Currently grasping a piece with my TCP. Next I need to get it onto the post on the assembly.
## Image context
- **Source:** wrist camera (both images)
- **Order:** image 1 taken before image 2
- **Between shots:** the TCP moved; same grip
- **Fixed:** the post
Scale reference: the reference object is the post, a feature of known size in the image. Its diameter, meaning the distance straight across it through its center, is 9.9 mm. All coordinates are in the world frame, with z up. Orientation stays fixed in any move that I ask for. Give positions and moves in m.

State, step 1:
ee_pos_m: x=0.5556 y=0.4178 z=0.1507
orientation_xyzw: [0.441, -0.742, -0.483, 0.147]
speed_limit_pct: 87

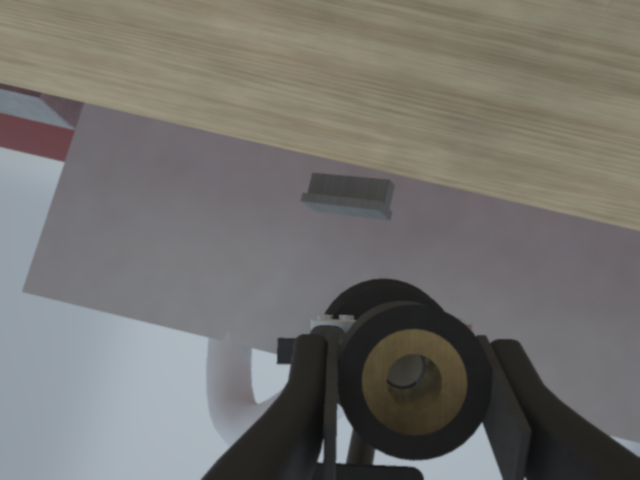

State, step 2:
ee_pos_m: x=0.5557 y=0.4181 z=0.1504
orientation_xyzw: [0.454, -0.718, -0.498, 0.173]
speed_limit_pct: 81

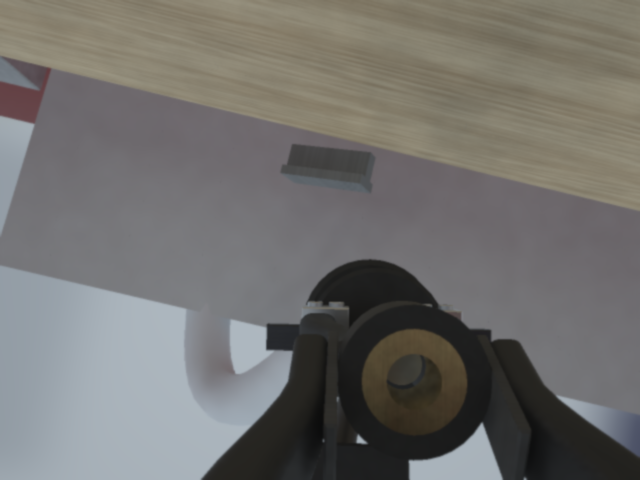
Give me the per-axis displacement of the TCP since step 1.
x=0.0001 y=0.0003 z=-0.0003
